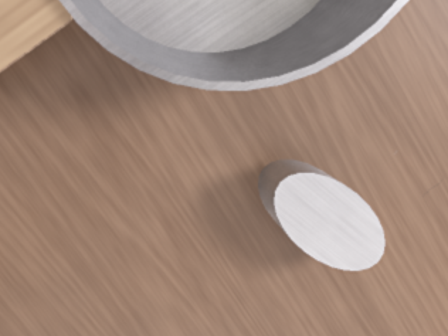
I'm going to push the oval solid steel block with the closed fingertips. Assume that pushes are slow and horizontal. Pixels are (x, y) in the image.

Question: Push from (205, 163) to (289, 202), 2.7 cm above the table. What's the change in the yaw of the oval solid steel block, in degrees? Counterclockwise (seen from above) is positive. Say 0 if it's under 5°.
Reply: 0
